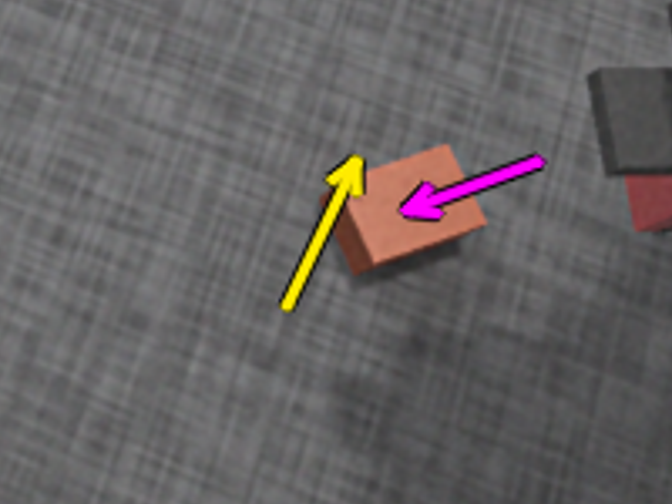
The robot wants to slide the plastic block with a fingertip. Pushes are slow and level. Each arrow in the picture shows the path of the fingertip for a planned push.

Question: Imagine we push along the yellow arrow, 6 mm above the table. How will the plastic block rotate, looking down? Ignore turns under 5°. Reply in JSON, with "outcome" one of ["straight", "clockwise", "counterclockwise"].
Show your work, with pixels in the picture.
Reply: The push goes from (286, 306) to (355, 161).
In the picture, it goes mostly up.
The center of mass is at (400, 210). Projected to the push's height, it's at (395, 213).
The push's line passes left of the center of mass.
Pushing up, left of the center of mass, turns it clockwise.
Answer: {"outcome": "clockwise"}
